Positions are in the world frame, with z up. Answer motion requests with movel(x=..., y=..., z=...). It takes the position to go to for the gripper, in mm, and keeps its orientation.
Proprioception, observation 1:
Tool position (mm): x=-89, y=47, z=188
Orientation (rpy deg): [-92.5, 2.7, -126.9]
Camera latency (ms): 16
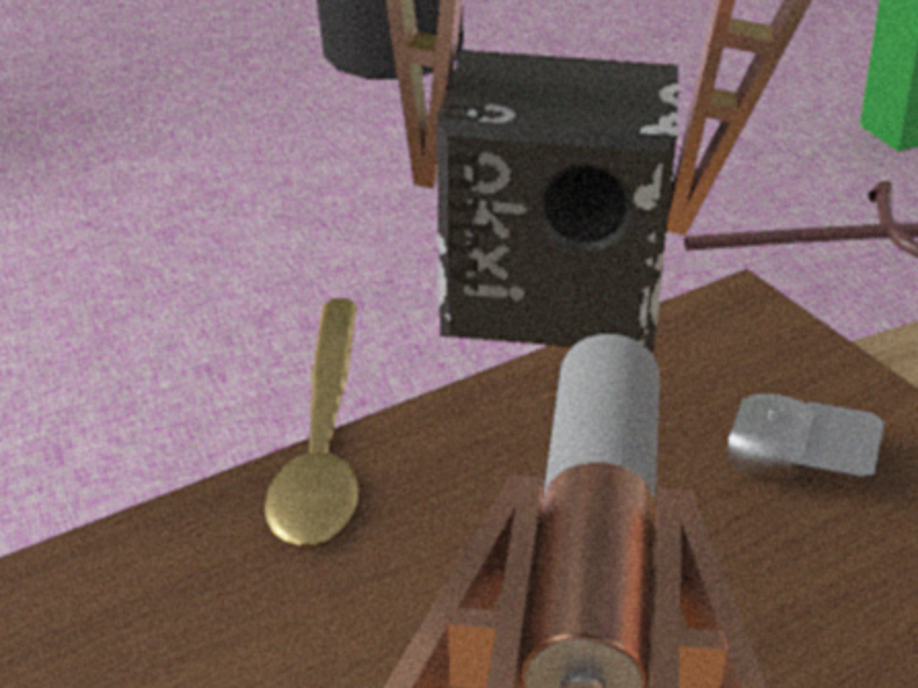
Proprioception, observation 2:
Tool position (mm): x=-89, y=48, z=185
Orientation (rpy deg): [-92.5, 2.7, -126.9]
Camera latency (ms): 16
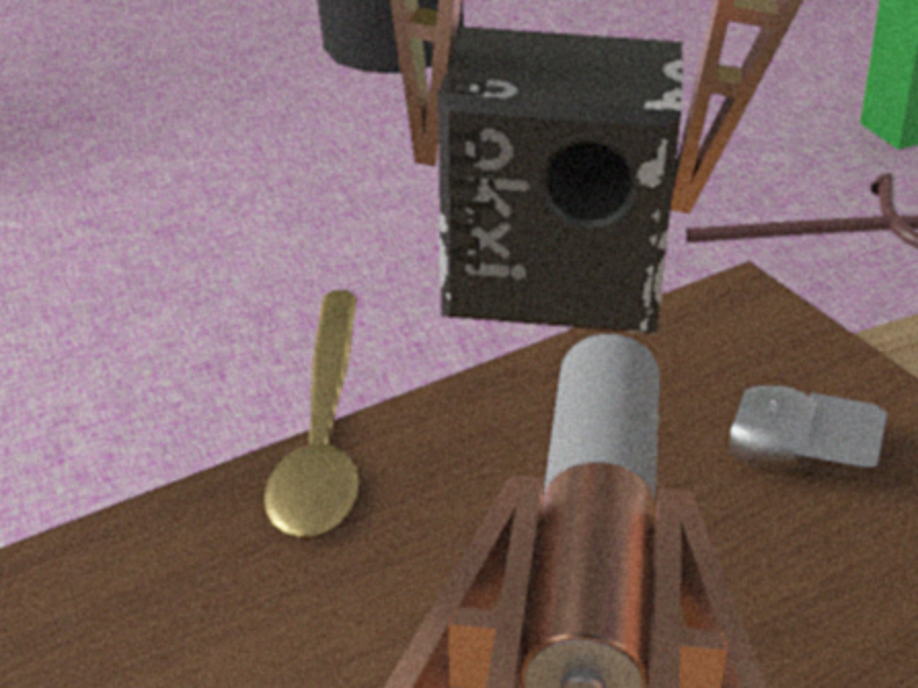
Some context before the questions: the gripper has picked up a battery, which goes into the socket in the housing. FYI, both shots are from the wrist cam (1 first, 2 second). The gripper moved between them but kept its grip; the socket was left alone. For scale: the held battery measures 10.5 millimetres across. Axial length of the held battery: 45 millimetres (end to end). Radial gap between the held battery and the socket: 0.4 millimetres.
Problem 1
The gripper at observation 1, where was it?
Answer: x=-89, y=47, z=188

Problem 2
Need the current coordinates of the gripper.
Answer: x=-89, y=48, z=185
